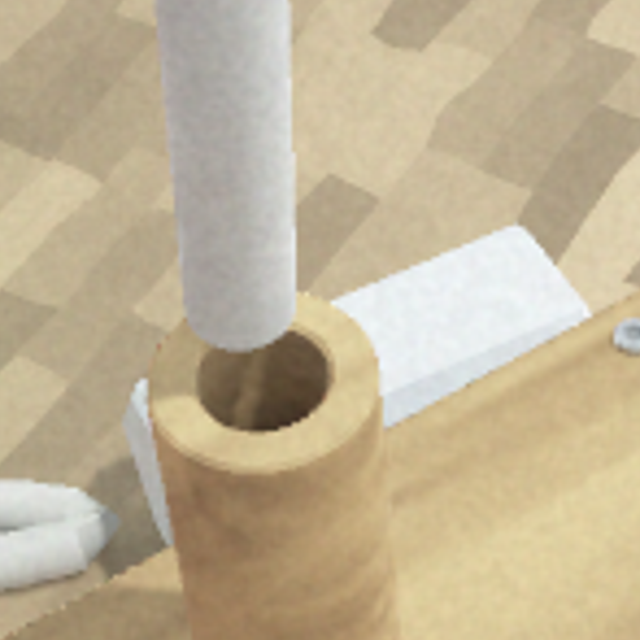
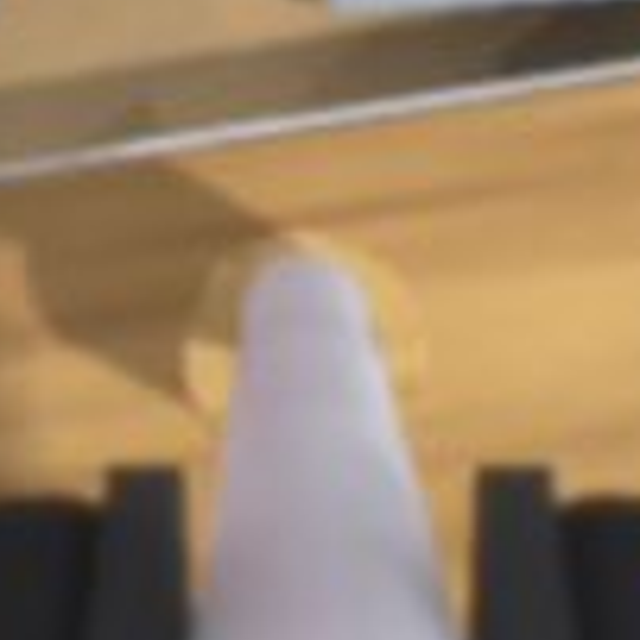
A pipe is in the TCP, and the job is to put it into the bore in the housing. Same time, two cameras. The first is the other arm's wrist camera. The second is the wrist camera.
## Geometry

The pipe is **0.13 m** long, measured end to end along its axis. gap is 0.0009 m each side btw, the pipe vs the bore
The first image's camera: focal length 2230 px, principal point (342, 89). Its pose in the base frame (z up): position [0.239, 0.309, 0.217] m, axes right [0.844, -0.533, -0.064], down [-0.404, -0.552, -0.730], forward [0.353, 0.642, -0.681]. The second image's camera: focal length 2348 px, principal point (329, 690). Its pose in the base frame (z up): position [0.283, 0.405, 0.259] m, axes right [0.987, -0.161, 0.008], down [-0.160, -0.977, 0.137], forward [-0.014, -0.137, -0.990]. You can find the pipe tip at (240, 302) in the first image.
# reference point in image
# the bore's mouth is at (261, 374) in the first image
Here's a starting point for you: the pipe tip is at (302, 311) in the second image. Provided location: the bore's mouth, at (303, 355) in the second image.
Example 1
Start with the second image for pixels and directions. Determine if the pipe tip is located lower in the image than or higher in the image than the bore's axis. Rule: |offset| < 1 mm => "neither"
higher

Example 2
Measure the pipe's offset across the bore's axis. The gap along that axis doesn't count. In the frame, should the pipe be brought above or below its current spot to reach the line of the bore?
Below

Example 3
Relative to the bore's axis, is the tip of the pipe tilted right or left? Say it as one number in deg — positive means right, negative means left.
-1

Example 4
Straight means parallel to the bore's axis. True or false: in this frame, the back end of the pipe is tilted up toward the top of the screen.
False

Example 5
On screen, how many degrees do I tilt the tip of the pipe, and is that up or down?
8°, down
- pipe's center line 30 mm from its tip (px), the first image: (223, 29)
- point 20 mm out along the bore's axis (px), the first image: (235, 183)
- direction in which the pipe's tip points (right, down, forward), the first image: [0.00, 0.64, 0.77]
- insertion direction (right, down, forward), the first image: [0.06, 0.73, 0.68]
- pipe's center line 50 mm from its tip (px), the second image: (310, 428)
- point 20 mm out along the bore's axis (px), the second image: (302, 353)
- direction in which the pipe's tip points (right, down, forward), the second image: [-0.02, -0.27, 0.96]
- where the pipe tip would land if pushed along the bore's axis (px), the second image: (303, 313)
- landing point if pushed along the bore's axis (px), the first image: (246, 346)
